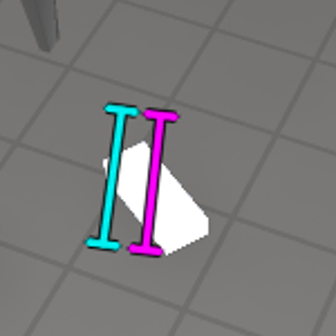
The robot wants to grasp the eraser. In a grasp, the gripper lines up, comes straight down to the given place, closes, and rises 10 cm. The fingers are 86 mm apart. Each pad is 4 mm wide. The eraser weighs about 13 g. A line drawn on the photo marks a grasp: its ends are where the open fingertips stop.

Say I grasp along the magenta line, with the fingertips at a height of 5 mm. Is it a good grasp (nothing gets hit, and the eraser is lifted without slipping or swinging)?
Yes
